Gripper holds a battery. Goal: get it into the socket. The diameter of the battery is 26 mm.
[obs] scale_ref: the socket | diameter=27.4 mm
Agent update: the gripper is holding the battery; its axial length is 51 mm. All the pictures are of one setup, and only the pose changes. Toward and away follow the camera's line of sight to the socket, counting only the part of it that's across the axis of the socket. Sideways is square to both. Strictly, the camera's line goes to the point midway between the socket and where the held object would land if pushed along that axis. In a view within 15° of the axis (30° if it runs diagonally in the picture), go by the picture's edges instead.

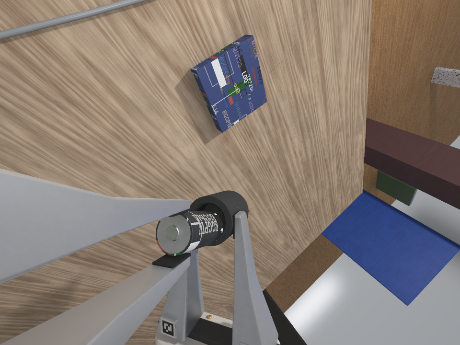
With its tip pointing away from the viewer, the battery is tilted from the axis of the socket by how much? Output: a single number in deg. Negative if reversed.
5.6
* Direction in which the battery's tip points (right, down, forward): [0.35, 0.18, 0.92]

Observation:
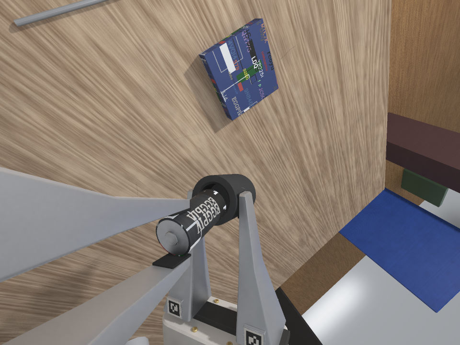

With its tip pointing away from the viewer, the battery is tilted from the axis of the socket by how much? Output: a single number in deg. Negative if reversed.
-4.8
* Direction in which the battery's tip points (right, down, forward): [0.42, -0.27, 0.87]

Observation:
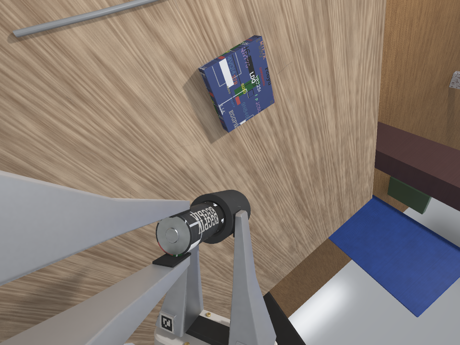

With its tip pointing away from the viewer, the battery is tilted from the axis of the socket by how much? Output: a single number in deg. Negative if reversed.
1.6
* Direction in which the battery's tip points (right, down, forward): [0.36, 0.00, 0.93]

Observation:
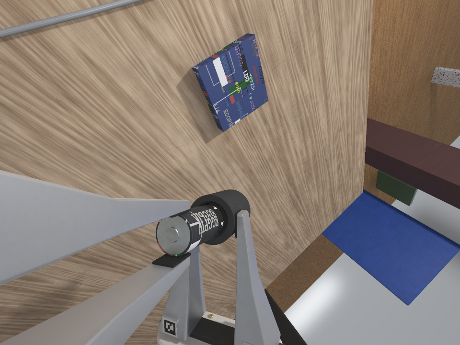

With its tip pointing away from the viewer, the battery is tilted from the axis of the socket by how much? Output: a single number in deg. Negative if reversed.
1.9
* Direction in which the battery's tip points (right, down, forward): [0.35, 0.06, 0.93]

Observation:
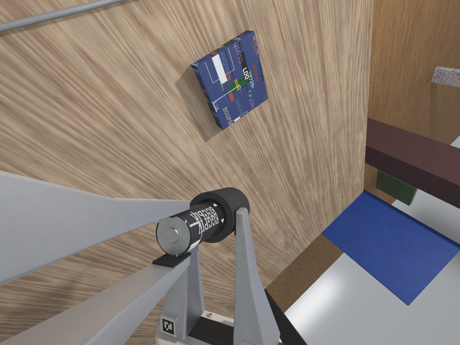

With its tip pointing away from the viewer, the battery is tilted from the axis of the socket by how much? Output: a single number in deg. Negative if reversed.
0.0
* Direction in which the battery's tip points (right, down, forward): [0.36, 0.00, 0.93]

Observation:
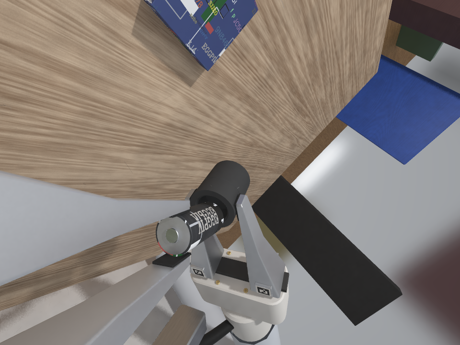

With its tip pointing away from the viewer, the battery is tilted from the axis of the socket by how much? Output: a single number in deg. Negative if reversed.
26.7
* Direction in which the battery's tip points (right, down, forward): [0.36, 0.00, 0.93]

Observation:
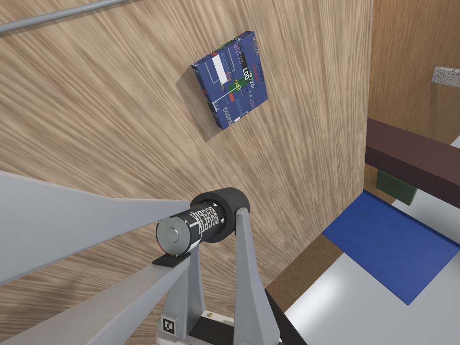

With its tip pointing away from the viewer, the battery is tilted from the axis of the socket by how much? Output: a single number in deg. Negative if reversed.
0.0
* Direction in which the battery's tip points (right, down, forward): [0.36, 0.00, 0.93]

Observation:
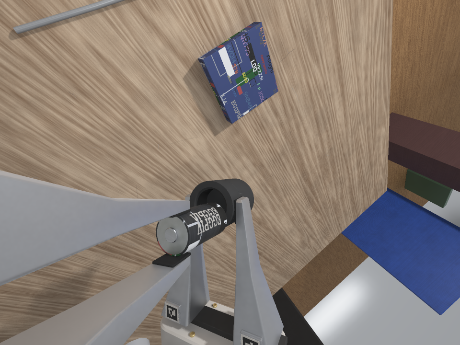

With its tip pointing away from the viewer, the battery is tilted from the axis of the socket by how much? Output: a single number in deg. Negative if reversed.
0.4
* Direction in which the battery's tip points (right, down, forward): [0.44, 0.01, 0.90]
